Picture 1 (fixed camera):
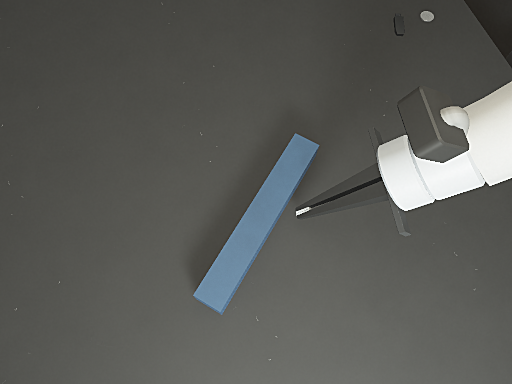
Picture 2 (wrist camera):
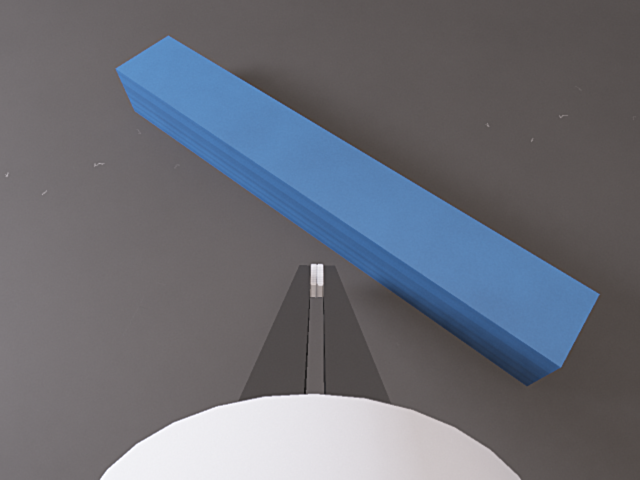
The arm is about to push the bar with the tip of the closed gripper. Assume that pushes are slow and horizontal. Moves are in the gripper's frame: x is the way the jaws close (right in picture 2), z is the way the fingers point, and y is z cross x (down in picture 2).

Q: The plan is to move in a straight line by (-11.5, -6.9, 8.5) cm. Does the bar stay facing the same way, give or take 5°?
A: Yes.

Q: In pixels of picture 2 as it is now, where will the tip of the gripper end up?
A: (91, 71)
